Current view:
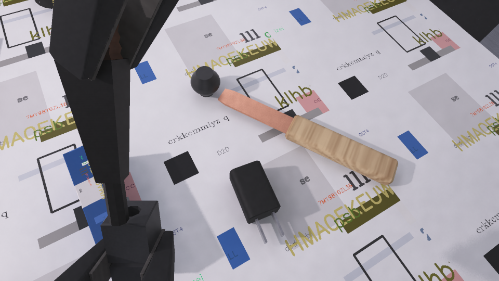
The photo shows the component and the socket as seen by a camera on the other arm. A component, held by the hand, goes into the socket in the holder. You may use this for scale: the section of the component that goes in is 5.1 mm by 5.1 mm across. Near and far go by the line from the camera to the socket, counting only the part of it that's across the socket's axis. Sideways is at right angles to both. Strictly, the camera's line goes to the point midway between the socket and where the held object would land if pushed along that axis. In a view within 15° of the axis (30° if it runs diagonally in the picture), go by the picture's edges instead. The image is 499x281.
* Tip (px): (119, 221)
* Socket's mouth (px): (131, 211)
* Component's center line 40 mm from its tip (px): (98, 82)
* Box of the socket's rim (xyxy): [120, 206, 141, 216]
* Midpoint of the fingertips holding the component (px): (96, 65)
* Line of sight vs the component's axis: 59 degrees
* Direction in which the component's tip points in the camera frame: [-0.01, 0.95, 0.32]
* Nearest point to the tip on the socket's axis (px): (130, 207)
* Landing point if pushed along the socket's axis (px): (120, 225)
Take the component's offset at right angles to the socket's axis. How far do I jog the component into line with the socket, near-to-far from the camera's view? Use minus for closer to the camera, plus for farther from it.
+6 mm
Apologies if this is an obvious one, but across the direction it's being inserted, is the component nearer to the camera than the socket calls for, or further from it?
nearer
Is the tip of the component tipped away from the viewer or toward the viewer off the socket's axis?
Toward
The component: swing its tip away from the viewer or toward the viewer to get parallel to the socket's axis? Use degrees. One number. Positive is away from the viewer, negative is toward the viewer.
+2
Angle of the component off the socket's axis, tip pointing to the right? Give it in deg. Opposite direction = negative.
-1
